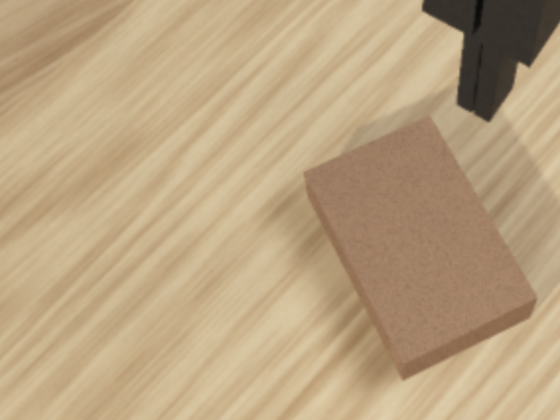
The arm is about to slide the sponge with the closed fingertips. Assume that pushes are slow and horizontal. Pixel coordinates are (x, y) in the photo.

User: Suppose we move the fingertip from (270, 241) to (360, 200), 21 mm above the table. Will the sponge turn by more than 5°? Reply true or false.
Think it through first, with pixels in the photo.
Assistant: In the photo, it goes mostly right.
The center of mass is at (416, 244). Projected to the push's height, it's at (417, 238).
The push's line passes above the center of mass.
Pushing right, above the center of mass, turns it clockwise.
Answer: true
